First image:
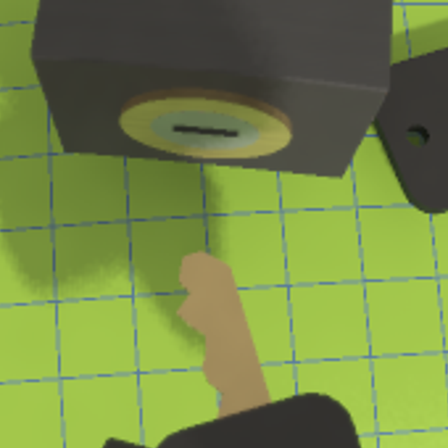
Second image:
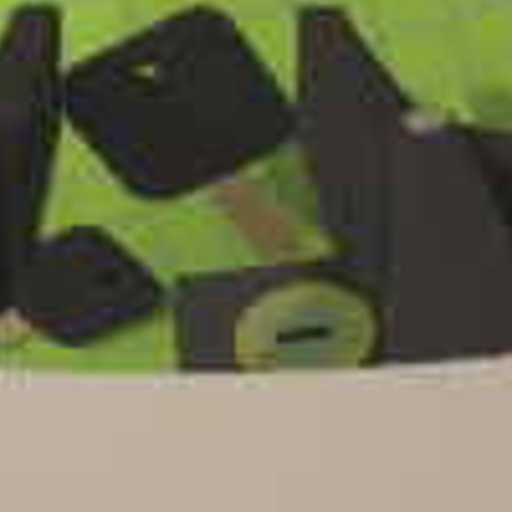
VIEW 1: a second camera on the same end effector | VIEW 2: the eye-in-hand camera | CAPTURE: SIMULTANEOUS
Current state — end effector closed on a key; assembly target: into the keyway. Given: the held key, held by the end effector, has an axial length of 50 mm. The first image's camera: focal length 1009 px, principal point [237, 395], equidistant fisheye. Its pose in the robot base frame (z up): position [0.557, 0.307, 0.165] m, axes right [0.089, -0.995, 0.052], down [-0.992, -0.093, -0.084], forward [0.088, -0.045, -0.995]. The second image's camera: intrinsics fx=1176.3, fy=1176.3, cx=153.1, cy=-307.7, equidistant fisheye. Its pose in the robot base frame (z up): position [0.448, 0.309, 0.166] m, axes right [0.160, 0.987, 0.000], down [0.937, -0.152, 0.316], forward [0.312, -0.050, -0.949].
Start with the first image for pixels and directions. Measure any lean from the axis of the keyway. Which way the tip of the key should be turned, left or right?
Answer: It should be turned to the right.
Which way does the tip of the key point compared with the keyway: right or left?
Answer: Left
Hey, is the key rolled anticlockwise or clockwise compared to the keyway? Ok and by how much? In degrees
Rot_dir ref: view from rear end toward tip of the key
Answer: 2 degrees anticlockwise
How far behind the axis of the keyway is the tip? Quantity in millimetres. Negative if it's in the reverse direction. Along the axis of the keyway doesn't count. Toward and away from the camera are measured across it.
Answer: 4.2
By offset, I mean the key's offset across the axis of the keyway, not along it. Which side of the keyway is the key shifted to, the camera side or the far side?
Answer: The far side, 4.2 mm.
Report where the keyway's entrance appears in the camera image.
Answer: [205, 130]
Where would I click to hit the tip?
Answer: [192, 256]
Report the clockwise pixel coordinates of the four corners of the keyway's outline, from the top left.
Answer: [172, 124], [238, 130], [237, 137], [172, 131]
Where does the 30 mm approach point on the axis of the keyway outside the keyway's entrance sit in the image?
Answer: [183, 351]
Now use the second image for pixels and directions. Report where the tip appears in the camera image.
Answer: [293, 251]
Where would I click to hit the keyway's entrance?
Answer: [304, 334]
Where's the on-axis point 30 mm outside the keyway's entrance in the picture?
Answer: [287, 210]
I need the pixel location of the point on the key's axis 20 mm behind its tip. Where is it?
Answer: [232, 176]
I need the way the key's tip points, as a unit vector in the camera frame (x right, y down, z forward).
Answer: [0.51, 0.81, 0.30]
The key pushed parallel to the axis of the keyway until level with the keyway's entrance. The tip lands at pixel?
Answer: [301, 316]
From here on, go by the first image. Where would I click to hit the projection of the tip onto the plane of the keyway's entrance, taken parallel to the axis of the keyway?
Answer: [204, 140]
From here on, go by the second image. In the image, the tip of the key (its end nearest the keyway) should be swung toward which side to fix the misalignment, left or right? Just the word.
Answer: left
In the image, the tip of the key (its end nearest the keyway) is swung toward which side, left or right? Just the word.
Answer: right
